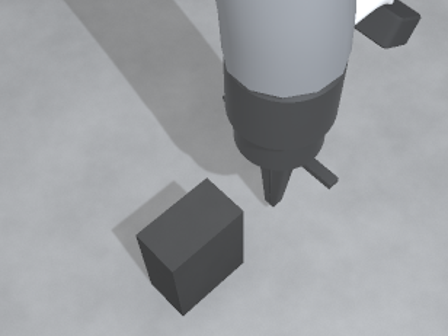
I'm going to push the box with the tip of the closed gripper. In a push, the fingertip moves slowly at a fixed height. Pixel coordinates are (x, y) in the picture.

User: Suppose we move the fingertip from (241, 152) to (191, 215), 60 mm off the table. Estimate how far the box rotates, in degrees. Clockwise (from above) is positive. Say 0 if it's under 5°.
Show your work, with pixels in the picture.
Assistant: In the picture, it goes mostly down.
The center of mass is at (194, 250). Projected to the push's height, it's at (192, 238).
The push's line passes left of the center of mass.
Pushing down, left of the center of mass, turns it counterclockwise.
Answer: -9
